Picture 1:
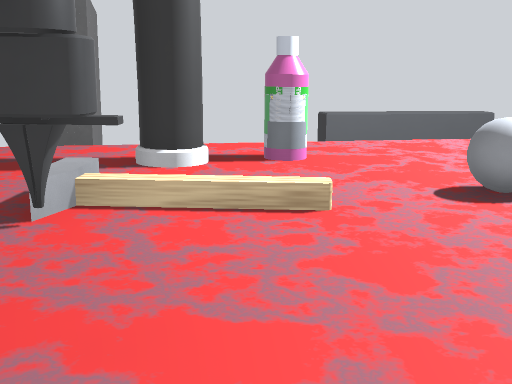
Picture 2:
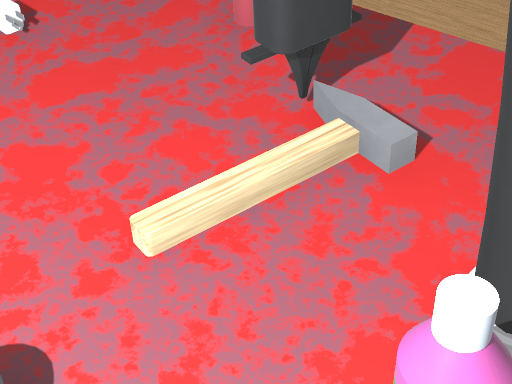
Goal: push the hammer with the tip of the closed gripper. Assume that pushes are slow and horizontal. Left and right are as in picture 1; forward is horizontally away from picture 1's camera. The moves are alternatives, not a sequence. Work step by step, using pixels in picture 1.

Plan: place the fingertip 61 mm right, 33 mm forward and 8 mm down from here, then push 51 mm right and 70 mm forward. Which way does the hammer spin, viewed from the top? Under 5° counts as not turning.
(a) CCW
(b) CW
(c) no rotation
Center of mass: (79, 184)
Path: (131, 207) to (203, 190)
Looking along the push, its line passes 69 mm right of the center of mass.
Pushing on the right turns it counterclockwise.
Answer: a

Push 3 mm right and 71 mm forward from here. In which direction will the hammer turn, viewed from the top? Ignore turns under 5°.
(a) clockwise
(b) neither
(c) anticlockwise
Center of mass: (79, 184)
Path: (38, 207) to (72, 188)
Looking along the push, its line passes 5 mm left of the center of mass.
Pushing on the left turns it clockwise.
Answer: a

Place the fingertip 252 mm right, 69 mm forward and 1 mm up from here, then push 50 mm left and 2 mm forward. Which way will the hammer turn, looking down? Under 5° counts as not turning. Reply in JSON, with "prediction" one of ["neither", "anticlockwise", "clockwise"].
Center of mass: (79, 184)
Path: (364, 190) to (305, 189)
Looking along the push, its line passes 2 mm right of the center of mass.
That leaves almost no lever to turn it.
Answer: {"prediction": "neither"}

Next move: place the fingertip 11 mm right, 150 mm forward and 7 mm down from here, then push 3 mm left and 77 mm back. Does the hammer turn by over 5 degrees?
Center of mass: (79, 184)
Path: (106, 178) to (80, 195)
Looking along the push, its line passes 1 mm left of the center of mass.
That leaves almost no lever to turn it.
Answer: No.

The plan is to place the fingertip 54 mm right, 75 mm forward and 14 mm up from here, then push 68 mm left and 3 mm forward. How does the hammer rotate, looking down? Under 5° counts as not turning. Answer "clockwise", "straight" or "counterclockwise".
Center of mass: (79, 184)
Path: (132, 171) to (54, 170)
Looking along the push, its line passes 1 mm right of the center of mass.
That leaves almost no lever to turn it.
Answer: straight

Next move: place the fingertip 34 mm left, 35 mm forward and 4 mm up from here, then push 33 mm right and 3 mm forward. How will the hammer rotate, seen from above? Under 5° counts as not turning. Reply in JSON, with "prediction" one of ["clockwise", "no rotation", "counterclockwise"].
Center of mass: (79, 184)
Path: (12, 191) to (55, 191)
Looking along the push, its line passes 36 mm right of the center of mass.
Pushing on the right turns it counterclockwise.
Answer: {"prediction": "counterclockwise"}
